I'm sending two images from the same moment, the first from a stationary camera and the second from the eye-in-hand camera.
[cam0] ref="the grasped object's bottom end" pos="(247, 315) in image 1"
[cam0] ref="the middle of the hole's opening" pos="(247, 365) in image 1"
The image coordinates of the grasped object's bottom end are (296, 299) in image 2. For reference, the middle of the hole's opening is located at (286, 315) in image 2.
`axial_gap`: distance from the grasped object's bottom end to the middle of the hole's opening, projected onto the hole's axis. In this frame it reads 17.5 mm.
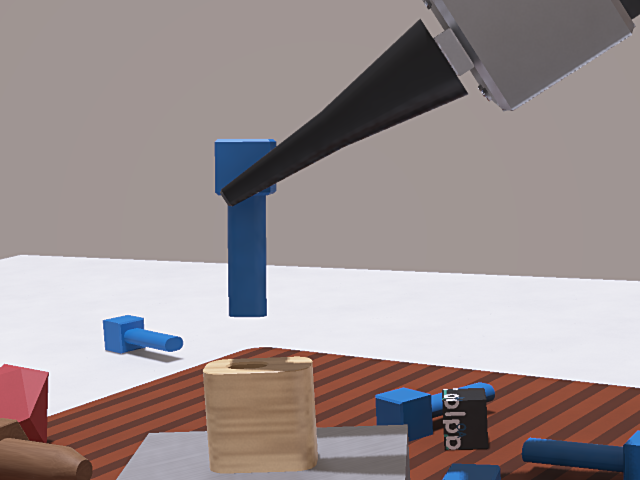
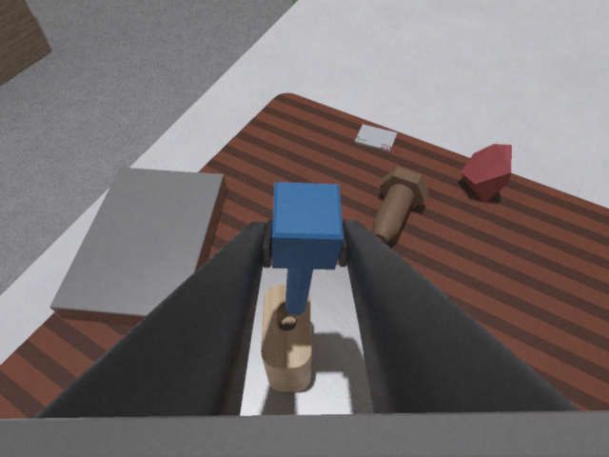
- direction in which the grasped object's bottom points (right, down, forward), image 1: [0.01, 1.00, 0.07]
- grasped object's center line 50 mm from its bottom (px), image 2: (304, 235)
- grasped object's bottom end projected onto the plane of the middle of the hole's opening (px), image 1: (250, 362)
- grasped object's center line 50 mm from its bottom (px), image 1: (246, 180)
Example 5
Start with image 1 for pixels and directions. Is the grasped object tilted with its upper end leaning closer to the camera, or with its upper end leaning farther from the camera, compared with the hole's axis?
farther
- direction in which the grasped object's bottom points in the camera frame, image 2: [-0.07, 0.55, 0.83]
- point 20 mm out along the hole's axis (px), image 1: (243, 311)
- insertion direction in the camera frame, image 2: [0.01, 0.59, 0.81]
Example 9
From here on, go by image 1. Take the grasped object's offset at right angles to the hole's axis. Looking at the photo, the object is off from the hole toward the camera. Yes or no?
No
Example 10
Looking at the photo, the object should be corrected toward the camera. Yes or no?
Yes
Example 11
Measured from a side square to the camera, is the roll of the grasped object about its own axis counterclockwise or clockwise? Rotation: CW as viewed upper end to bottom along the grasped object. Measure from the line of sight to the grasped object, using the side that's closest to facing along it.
clockwise
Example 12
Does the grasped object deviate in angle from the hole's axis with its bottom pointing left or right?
left
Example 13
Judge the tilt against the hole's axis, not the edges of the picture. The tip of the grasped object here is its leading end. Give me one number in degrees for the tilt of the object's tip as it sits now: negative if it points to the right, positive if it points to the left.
+3°
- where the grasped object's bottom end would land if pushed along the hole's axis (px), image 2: (297, 316)
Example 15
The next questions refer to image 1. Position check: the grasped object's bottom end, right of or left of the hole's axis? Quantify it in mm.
right, 1 mm
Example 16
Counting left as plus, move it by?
1 mm
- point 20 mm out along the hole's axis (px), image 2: (284, 295)
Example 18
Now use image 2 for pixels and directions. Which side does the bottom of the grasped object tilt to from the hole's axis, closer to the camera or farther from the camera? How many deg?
farther, 3 deg
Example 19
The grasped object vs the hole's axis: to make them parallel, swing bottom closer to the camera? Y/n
yes
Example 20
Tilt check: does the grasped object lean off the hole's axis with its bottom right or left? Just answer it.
left
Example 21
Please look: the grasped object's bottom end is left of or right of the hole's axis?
right
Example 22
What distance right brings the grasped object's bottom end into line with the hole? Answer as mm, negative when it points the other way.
-5
